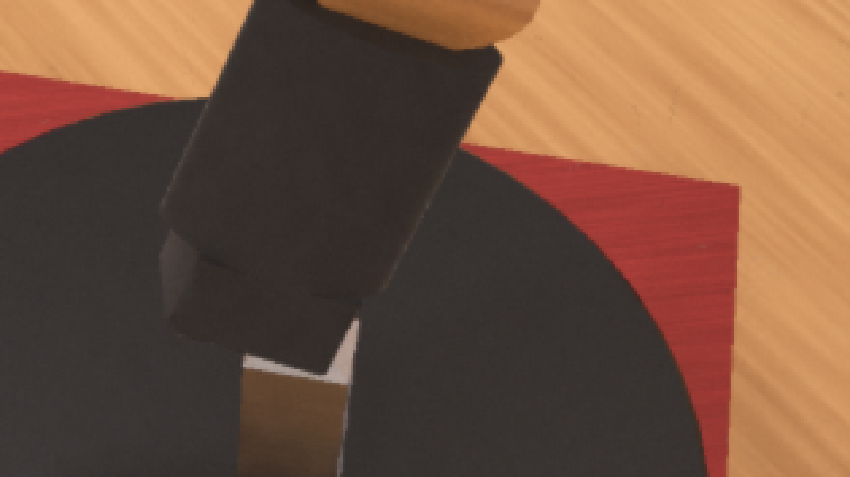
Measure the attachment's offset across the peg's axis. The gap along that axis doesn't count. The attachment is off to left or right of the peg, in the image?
Left
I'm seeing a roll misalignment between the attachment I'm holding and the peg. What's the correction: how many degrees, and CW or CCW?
10° CW
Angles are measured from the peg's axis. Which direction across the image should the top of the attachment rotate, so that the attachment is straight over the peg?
Left
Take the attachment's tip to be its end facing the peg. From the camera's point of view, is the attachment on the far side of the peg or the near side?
The near side
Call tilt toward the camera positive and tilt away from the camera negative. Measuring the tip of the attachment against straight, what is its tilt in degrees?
+24°
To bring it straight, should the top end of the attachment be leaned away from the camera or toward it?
Lean it 24 degrees toward the camera.
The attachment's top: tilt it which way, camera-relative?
Toward the camera.
